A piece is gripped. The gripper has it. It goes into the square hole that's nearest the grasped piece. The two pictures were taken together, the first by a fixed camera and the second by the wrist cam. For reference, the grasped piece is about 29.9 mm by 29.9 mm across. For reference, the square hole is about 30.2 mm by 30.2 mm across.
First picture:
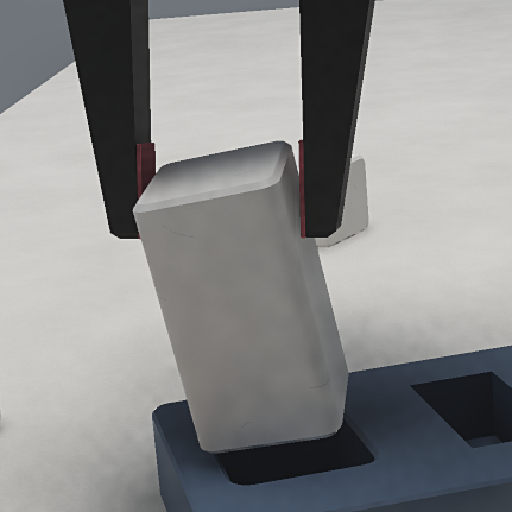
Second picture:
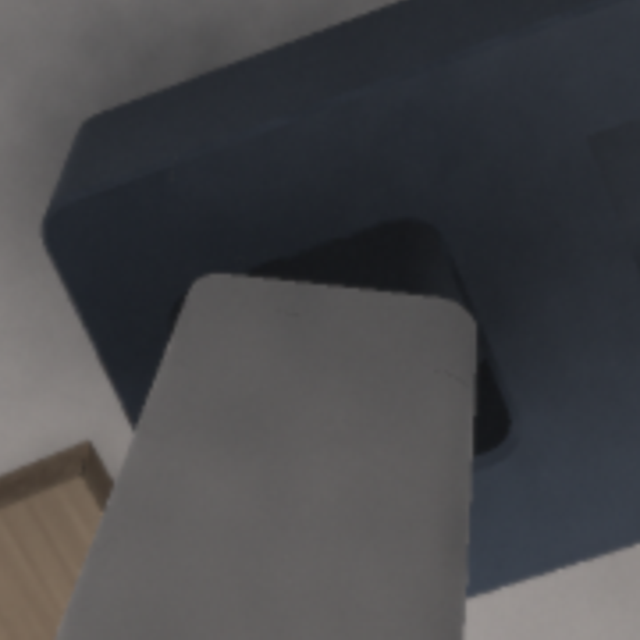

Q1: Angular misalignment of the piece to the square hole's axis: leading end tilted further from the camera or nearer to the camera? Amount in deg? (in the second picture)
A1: 3° nearer

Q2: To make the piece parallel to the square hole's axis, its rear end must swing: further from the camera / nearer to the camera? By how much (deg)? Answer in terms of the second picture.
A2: 3° nearer

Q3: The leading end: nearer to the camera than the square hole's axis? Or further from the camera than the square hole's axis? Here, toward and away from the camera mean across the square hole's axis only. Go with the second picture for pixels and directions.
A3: nearer

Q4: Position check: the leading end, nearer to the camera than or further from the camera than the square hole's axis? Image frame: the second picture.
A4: nearer

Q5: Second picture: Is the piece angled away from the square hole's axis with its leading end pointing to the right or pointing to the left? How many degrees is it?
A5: 9° right

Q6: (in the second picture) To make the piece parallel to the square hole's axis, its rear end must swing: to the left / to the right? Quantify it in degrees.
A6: 9° right

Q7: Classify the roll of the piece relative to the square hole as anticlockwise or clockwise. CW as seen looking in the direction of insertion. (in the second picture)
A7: clockwise

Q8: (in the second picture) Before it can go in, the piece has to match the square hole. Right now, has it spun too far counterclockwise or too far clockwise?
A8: clockwise

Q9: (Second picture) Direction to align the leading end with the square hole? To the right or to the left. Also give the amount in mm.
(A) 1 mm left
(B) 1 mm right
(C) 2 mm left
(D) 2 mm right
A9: D
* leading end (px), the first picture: [277, 413]
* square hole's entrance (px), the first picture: [287, 441]
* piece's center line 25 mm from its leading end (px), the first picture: [249, 306]
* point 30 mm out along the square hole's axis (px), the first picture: [276, 307]
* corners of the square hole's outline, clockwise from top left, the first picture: [203, 425], [334, 402], [379, 459], [235, 485]
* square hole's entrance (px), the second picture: [345, 377]
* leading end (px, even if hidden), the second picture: [330, 401]
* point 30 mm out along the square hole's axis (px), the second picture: [355, 600]
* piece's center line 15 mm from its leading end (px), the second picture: [308, 513]
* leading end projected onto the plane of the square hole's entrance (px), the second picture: [329, 365]
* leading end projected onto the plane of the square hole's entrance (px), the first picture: [280, 438]

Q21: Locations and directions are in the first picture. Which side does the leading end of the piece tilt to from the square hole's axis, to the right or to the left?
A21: right

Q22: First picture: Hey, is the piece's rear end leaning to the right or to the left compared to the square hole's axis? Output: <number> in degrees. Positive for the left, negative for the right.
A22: 9
